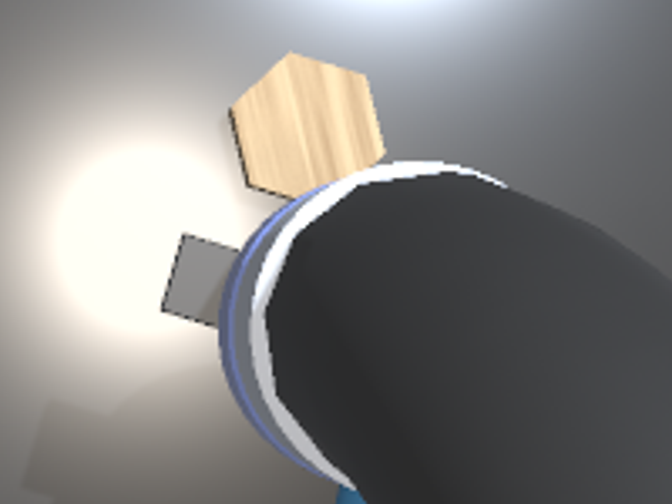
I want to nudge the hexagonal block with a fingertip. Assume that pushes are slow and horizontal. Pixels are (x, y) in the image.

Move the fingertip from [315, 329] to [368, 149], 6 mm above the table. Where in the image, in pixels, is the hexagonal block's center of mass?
[305, 131]

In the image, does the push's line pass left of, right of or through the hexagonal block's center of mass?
Right of it

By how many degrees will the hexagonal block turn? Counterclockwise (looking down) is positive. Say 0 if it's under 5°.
41
